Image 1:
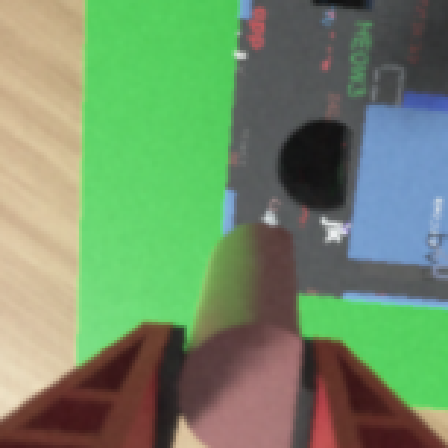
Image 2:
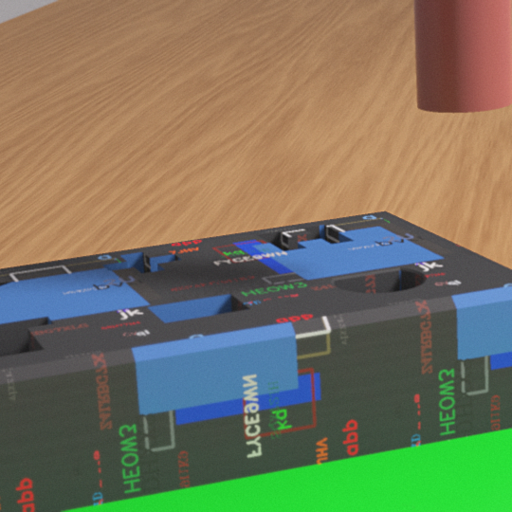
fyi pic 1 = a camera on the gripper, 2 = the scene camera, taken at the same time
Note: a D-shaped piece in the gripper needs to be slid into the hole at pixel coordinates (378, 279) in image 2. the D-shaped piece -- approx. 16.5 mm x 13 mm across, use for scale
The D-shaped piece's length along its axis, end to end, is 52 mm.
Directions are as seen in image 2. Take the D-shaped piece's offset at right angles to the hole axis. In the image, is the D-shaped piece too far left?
No
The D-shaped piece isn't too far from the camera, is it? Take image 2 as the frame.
No, it isn't.
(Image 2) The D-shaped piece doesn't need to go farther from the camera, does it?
Yes, it does.
